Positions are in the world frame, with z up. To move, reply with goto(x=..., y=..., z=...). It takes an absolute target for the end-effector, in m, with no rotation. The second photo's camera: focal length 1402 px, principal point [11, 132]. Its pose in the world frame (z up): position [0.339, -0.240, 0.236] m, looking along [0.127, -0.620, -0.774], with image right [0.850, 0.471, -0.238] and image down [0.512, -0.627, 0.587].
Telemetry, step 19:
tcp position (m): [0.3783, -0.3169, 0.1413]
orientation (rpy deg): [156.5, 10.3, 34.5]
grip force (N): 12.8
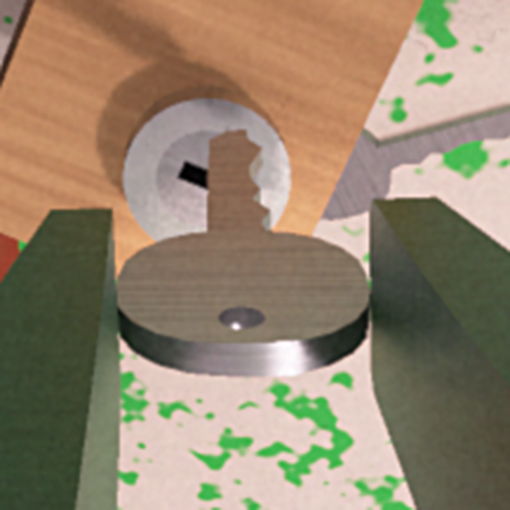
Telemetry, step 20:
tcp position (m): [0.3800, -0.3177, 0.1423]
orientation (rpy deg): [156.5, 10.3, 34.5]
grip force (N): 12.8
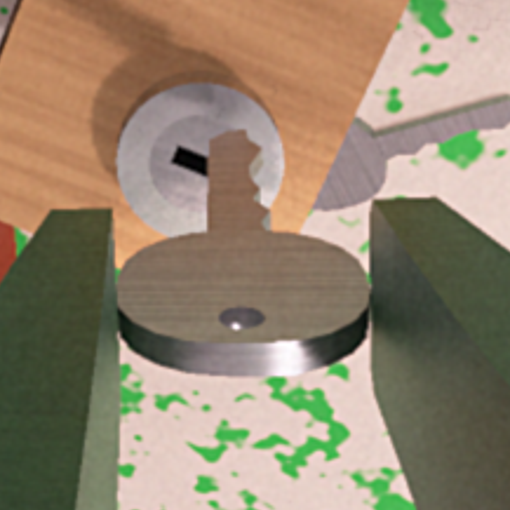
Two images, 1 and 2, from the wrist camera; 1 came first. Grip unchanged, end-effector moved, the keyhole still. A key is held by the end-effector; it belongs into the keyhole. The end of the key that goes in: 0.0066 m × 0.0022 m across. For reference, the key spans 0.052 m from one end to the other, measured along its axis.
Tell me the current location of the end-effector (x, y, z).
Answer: [0.3800, -0.3177, 0.1423]

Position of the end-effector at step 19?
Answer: [0.3783, -0.3169, 0.1413]
